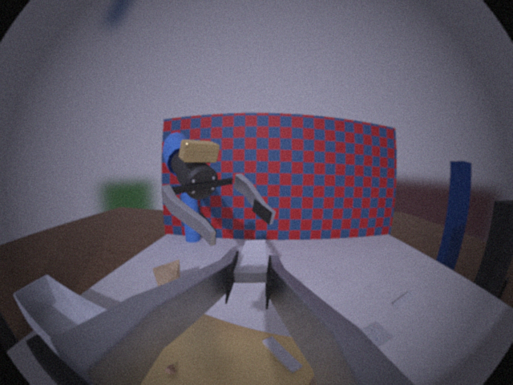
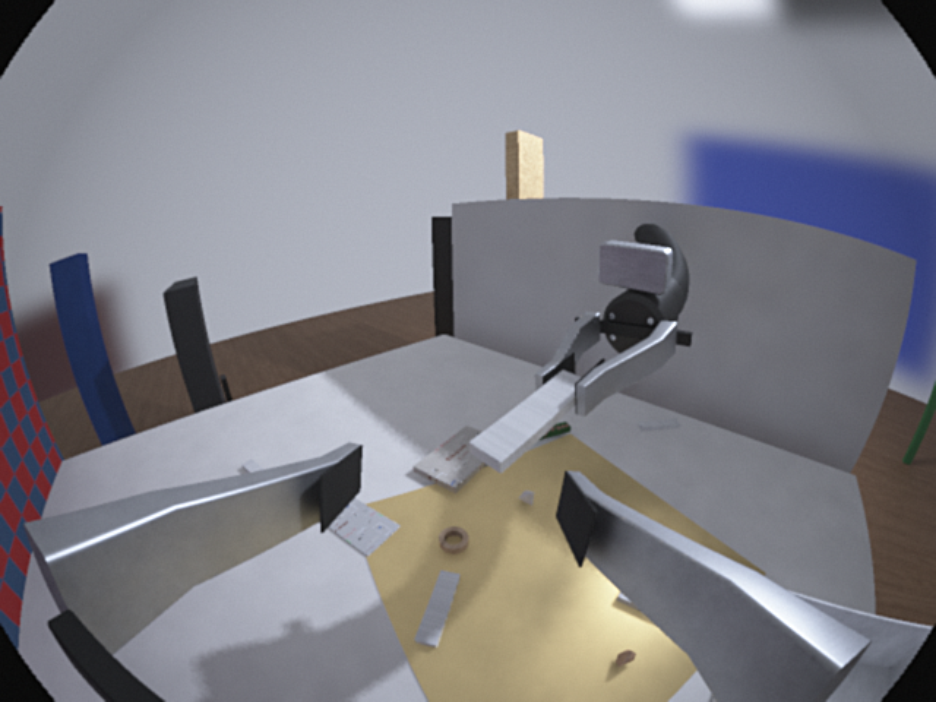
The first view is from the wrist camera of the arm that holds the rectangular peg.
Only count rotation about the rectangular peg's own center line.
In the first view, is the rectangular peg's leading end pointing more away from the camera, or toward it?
Away
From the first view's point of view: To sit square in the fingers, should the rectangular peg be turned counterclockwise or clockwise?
Clockwise
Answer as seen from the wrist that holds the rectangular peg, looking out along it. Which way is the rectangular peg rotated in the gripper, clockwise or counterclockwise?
Counterclockwise
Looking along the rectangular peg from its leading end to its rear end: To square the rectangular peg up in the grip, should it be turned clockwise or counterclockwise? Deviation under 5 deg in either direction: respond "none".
Counterclockwise
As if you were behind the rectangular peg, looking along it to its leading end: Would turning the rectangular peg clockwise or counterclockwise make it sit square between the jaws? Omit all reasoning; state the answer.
Clockwise
